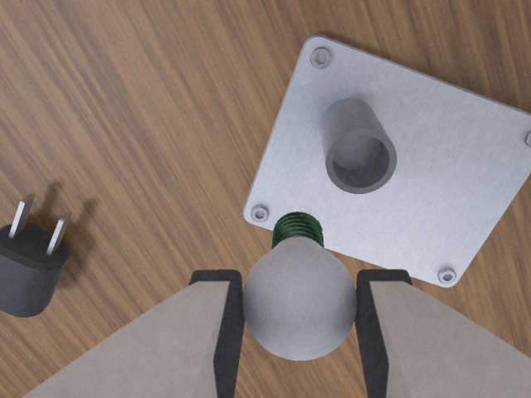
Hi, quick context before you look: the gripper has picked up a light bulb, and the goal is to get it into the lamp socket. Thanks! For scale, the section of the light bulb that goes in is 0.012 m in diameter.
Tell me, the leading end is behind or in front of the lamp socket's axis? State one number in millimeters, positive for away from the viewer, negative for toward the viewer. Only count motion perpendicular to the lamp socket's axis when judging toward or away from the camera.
12.5
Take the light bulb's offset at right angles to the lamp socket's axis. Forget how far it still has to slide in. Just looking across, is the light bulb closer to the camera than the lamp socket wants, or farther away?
farther away
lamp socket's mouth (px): (361, 162)
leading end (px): (297, 232)
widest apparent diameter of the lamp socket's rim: 58 px
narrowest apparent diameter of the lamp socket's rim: 51 px
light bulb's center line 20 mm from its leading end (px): (298, 282)
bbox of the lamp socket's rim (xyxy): [332, 135, 389, 187]
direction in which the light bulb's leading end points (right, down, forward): [0.05, -0.44, 0.90]
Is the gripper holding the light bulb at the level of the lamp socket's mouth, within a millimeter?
no
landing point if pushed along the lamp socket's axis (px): (297, 219)
